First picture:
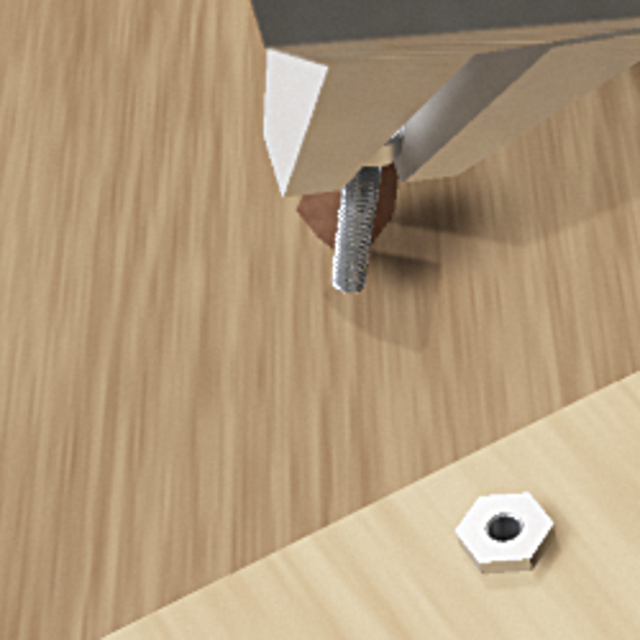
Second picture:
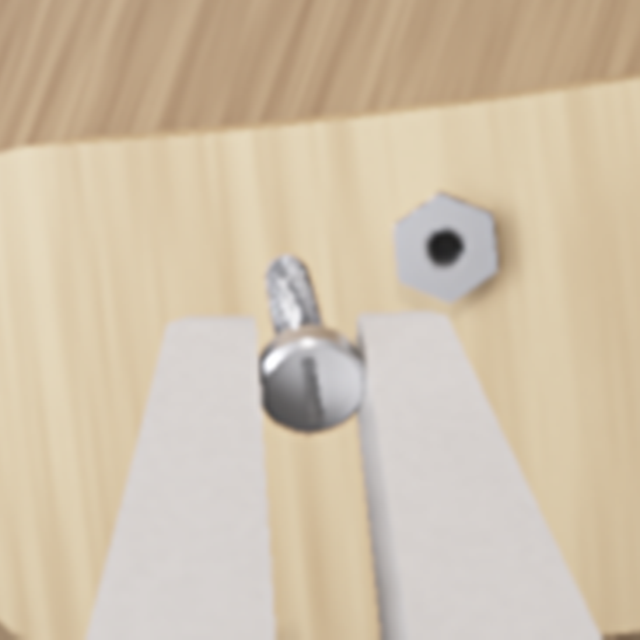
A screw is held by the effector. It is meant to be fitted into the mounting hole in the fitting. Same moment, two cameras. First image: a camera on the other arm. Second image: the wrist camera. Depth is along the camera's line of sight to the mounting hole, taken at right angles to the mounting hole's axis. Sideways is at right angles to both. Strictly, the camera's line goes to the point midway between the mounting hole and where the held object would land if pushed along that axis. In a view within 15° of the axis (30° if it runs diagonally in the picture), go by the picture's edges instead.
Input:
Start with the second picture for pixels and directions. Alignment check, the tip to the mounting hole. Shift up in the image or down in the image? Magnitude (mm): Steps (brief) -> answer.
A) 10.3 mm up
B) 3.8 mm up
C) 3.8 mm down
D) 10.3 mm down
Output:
Tip at (286, 274), mounting hole at (444, 248)
Gap along the axis ≈ 37.1 mm
Pushed straight in, it lands at (357, 209)
Its miss has a component of 40.0 px up in the image
Scale that way ≈ 10.59 px/mm
Offset = 40.0 / 10.59 = 3.8 mm
Answer: C
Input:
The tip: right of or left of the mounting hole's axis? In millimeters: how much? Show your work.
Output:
Tip at (286, 274), mounting hole at (444, 248)
Gap along the axis ≈ 37.1 mm
Pushed straight in, it lands at (357, 209)
Its miss has a component of 87.7 px left
Scale that way ≈ 10.94 px/mm
Offset = 87.7 / 10.94 = 8.0 mm
Answer: Left, 8.0 mm
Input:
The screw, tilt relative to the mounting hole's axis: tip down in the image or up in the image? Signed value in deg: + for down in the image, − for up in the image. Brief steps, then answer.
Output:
Tip at (286, 274)
10 mm back along its center line: (298, 327)
If it were straight, that would be at (256, 301)
The difference has a component of 25.8 px down in the image
At about 16.17 px/mm, that's 25.8 / 16.17 = 1.6 mm
Its back end leans asin(1.6 / 10) = 9° that way, so its tip points up in the image
Answer: -9
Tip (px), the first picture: (348, 282)
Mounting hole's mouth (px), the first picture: (504, 527)
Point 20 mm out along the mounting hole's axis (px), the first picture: (476, 403)
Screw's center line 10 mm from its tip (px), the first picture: (358, 203)
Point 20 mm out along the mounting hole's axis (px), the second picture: (428, 286)
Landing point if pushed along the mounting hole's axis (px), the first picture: (421, 532)
